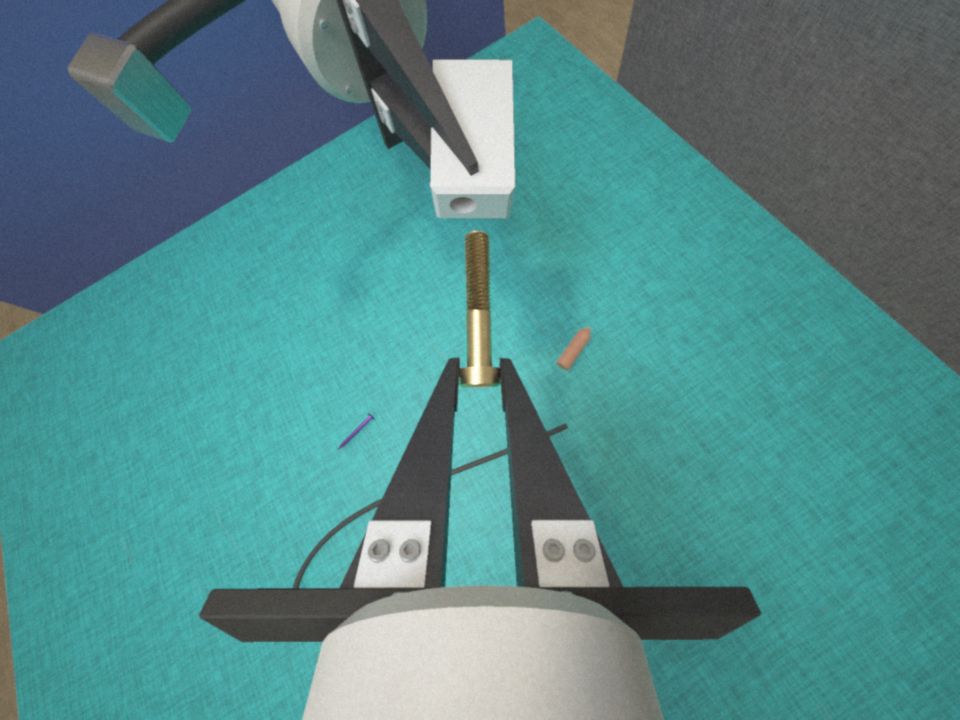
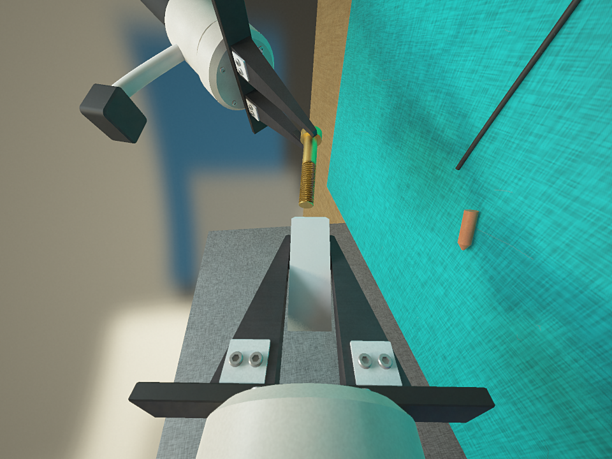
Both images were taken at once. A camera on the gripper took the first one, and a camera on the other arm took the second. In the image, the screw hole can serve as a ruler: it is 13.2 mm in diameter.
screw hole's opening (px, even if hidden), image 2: (308, 223)
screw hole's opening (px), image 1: (463, 205)

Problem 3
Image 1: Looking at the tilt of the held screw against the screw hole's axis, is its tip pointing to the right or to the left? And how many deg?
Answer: 1° left
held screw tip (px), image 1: (477, 236)

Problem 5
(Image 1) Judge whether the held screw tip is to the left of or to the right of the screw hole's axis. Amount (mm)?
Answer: 6.7 mm right

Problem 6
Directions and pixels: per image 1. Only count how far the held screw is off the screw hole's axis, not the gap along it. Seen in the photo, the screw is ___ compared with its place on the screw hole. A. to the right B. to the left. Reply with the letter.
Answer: A
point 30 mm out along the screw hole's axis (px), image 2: (308, 186)
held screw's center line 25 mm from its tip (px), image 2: (308, 177)
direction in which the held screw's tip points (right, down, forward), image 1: [-0.02, -0.99, 0.10]

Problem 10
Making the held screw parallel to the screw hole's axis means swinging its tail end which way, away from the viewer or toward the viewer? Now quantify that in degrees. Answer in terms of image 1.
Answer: 3° toward

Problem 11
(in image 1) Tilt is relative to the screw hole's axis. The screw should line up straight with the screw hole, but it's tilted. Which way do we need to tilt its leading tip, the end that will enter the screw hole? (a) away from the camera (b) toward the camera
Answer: a
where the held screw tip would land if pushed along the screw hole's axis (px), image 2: (305, 226)
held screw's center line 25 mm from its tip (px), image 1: (478, 287)
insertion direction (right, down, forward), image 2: [-0.01, 0.94, -0.33]

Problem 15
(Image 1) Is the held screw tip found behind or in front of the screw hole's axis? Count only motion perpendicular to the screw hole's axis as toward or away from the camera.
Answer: in front
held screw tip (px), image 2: (306, 205)
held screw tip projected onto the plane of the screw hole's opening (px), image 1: (476, 203)
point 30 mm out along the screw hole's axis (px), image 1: (462, 263)

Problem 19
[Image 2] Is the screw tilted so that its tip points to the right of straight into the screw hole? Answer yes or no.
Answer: no

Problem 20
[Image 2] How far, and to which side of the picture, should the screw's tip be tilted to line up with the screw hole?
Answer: 3° to the right
